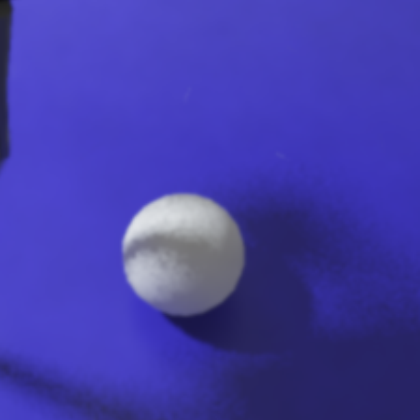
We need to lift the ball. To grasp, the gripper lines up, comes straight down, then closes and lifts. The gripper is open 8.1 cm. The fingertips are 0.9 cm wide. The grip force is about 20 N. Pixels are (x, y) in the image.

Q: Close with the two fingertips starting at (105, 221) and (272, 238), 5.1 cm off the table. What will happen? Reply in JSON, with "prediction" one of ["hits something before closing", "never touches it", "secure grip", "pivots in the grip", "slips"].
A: {"prediction": "slips"}
